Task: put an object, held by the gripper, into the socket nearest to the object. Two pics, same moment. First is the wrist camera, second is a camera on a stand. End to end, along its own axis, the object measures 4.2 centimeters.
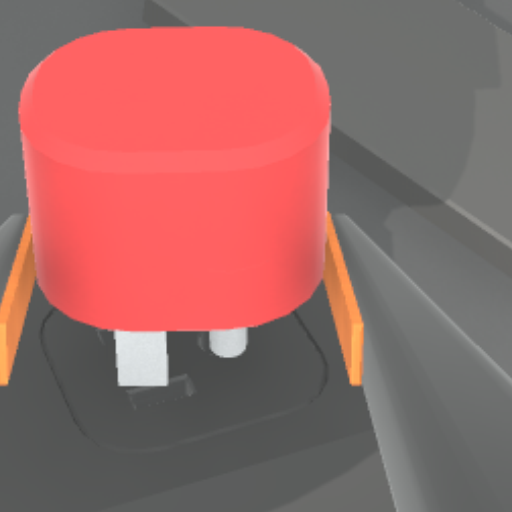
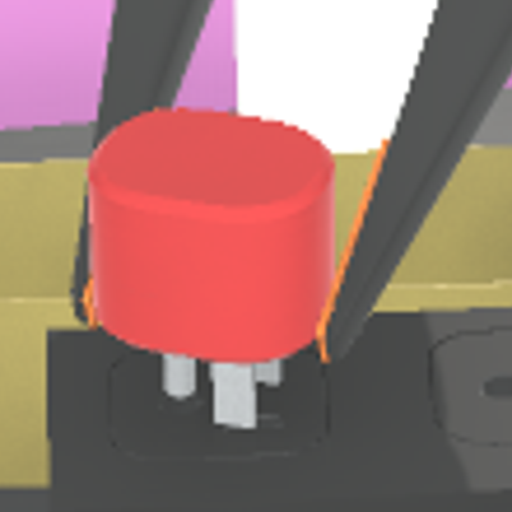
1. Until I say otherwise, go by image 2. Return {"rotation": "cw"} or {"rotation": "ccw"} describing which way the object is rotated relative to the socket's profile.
{"rotation": "cw"}
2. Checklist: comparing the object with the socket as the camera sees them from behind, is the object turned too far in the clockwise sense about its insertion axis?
Yes
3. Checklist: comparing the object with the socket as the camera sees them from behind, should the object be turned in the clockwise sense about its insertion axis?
No
